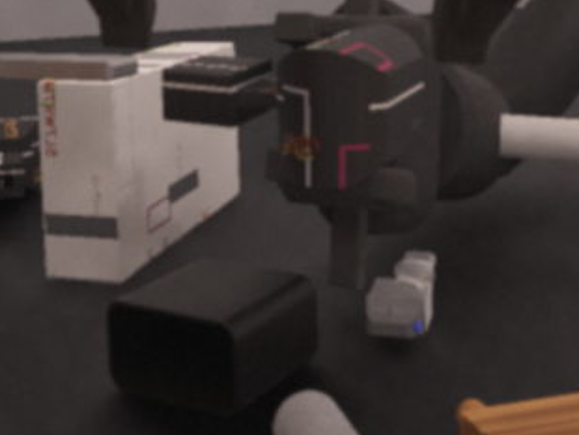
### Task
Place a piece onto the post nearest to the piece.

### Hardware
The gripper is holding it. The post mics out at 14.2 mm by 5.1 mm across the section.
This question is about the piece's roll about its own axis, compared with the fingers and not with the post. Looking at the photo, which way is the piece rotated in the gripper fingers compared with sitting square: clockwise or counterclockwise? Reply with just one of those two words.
counterclockwise
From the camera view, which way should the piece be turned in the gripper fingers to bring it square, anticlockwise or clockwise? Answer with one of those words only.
clockwise
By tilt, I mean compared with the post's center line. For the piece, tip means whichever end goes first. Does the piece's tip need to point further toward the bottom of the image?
Yes
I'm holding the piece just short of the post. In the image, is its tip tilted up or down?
Up
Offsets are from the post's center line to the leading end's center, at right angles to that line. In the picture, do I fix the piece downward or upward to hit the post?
Fix it upward in the picture.
